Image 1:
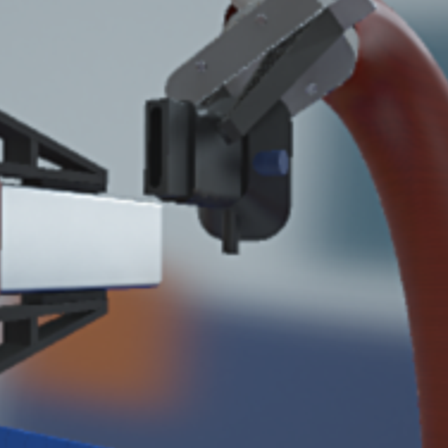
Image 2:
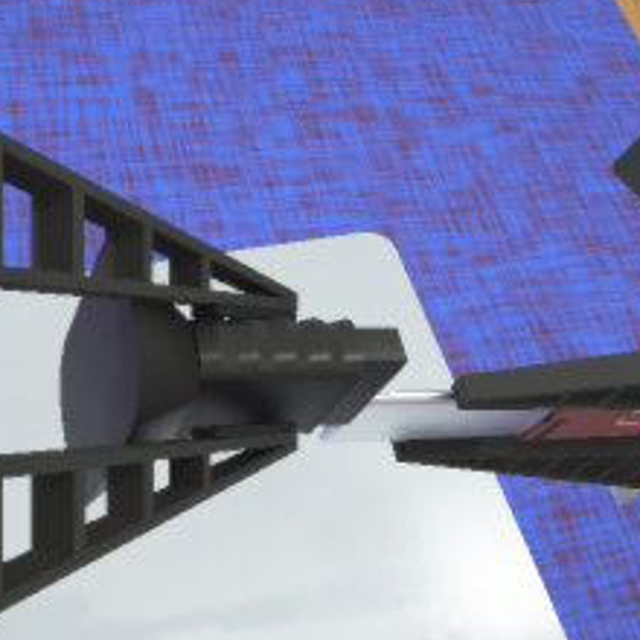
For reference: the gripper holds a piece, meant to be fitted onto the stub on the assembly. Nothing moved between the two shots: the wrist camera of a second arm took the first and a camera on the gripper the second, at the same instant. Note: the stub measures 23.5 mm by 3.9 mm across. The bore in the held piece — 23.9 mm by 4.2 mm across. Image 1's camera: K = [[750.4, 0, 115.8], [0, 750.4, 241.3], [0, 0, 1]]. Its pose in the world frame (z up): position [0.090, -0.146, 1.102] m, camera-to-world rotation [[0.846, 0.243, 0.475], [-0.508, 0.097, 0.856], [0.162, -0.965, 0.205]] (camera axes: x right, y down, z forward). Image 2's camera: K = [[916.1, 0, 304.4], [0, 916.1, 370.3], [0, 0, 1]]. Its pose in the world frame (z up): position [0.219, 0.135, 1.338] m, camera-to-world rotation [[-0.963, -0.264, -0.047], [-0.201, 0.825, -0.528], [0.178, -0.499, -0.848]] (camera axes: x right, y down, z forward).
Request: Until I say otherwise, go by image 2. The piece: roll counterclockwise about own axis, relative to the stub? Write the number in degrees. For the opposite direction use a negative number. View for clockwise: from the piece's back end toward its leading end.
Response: 0
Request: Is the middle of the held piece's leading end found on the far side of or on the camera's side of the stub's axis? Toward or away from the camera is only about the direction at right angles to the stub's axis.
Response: camera's side
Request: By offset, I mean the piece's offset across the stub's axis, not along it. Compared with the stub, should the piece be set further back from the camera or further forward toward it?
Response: Further back
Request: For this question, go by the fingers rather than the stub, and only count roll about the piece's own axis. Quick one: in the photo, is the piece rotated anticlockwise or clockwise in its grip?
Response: It's rotated anticlockwise in its grip.
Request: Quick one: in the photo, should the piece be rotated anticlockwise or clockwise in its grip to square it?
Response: It should be rotated clockwise in its grip.
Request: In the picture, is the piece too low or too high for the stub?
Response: It's too high in the picture.
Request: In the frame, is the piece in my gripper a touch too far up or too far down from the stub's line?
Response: up
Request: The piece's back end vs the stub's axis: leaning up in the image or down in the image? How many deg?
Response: 0 degrees
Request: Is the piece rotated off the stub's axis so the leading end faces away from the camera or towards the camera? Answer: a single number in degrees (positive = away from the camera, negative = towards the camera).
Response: 0
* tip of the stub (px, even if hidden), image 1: (156, 244)
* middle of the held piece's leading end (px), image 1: (155, 146)
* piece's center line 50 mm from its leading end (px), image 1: (231, 165)
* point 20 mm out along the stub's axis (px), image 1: (191, 246)
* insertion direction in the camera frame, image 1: [-0.56, -0.02, -0.83]
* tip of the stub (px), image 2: (337, 418)
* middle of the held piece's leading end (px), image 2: (372, 378)
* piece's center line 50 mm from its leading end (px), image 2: (144, 380)
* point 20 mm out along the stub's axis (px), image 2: (262, 420)
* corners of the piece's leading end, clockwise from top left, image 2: (398, 326), (410, 361), (348, 426), (338, 393)
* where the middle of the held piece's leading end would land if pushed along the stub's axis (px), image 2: (399, 378)
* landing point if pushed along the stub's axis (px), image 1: (142, 143)
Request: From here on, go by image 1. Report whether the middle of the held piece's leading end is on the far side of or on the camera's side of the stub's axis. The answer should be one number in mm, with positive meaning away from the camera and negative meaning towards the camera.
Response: 9.2
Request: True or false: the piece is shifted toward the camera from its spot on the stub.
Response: False
